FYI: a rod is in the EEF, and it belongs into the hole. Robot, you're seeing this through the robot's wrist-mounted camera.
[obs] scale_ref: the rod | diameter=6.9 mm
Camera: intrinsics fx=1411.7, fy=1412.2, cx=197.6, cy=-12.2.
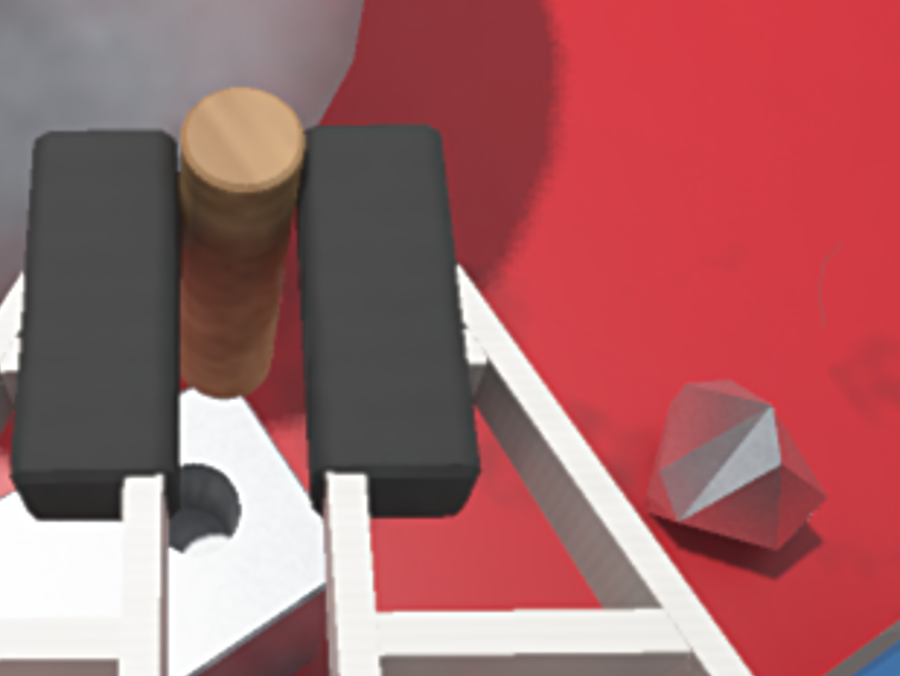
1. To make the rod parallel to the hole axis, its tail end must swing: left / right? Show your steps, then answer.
Leading end at (223, 355)
20 mm back along its center line: (235, 216)
If it were straight, that would be at (244, 217)
The difference has a component of 9.1 px left
At about 16.53 px/mm, that's 9.1 / 16.53 = 0.6 mm
Its tail end leans asin(0.6 / 20) = 2° that way, so its leading end points right
Answer: right
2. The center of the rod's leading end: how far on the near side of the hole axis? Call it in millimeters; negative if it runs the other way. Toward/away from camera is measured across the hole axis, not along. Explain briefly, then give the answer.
Leading end at (223, 355), hole at (195, 508)
Gap along the axis ≈ 42.0 mm
Pushed straight in, it lands at (194, 541)
Its miss has a component of 33.1 px to the near side
Scale that way ≈ 10.63 px/mm
Offset = 33.1 / 10.63 = 3.1 mm
Answer: 3.1
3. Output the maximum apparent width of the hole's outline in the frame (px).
94
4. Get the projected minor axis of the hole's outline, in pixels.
91
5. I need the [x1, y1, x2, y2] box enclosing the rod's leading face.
[175, 311, 271, 401]
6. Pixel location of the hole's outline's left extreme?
(149, 500)
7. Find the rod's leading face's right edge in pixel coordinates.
(270, 363)
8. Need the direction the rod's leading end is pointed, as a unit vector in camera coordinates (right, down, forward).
[-0.02, 0.62, 0.78]
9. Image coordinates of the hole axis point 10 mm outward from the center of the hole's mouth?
(200, 471)
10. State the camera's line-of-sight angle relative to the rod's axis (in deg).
24
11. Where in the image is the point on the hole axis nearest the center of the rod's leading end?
(224, 315)
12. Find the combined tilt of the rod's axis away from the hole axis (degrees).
2
